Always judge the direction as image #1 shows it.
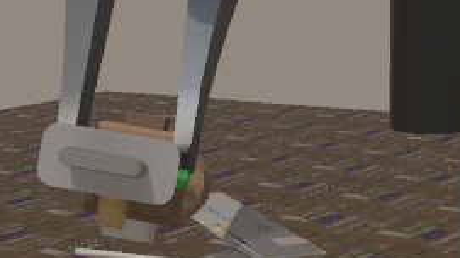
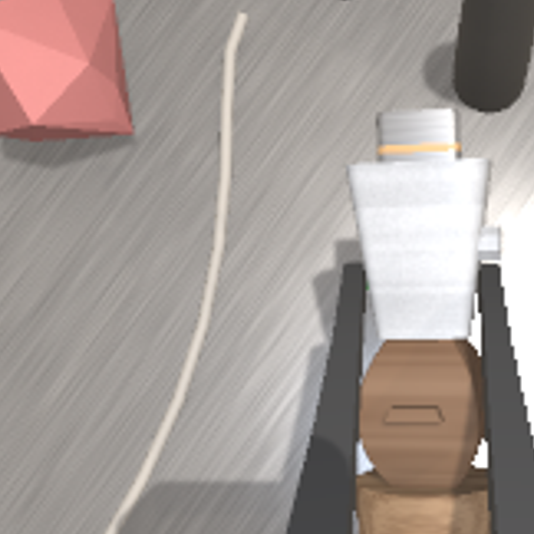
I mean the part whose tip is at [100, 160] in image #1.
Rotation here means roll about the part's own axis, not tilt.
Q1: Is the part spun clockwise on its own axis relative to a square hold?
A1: yes
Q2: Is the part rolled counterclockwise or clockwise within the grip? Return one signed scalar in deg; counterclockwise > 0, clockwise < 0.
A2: -11
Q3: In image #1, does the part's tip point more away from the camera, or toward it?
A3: toward
